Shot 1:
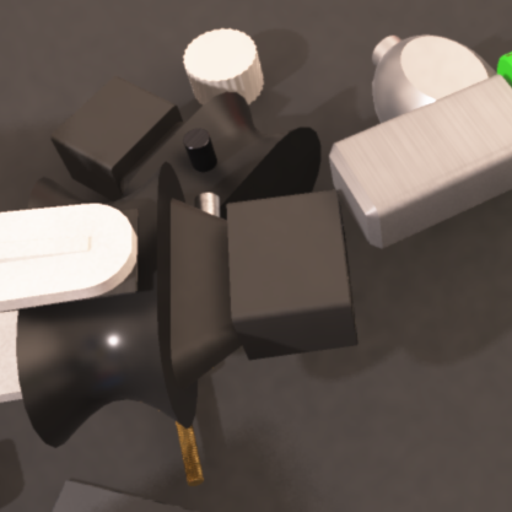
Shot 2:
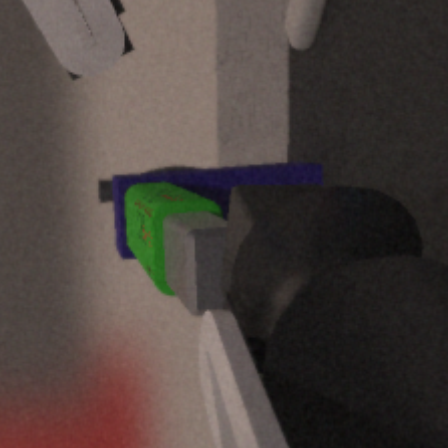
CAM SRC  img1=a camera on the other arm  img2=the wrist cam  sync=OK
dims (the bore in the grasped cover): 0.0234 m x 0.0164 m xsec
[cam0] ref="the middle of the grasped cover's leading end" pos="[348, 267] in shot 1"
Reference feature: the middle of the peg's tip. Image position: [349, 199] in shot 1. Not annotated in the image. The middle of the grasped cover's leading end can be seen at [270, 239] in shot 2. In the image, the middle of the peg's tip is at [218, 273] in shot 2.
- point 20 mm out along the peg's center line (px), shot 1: [260, 239]
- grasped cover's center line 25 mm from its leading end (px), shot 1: [230, 283]
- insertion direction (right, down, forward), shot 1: [0.88, -0.40, 0.25]
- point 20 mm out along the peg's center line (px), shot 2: [236, 288]
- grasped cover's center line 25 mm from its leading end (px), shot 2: [300, 295]
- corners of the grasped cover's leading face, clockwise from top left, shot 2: [231, 184], [324, 183], [306, 290], [219, 291]
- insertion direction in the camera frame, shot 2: [0.02, -0.18, 0.98]
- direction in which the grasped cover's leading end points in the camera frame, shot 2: [0.00, -0.50, 0.86]
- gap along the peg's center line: 0.0052 m
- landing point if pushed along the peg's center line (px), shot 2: [264, 236]
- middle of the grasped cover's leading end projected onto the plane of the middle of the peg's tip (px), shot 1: [370, 257]

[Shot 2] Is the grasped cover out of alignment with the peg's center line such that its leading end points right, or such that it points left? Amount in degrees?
1° left

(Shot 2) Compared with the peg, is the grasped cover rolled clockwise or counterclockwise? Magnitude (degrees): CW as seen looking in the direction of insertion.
4° clockwise

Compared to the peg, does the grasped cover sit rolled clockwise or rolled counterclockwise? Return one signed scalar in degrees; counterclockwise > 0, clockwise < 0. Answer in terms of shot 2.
-4

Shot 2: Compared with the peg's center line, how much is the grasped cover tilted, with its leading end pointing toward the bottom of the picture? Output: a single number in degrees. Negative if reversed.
-20

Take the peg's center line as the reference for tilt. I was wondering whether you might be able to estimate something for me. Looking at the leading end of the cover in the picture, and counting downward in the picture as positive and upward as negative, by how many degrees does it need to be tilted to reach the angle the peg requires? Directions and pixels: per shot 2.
+20°

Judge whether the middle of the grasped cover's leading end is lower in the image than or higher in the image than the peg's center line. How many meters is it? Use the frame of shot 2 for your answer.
0.0089 m higher

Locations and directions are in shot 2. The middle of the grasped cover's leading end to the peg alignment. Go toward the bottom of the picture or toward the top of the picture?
down

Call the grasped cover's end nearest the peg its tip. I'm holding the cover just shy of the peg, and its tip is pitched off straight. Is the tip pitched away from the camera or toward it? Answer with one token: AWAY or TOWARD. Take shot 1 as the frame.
TOWARD

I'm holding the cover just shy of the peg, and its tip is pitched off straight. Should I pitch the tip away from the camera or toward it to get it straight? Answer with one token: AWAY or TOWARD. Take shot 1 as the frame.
AWAY
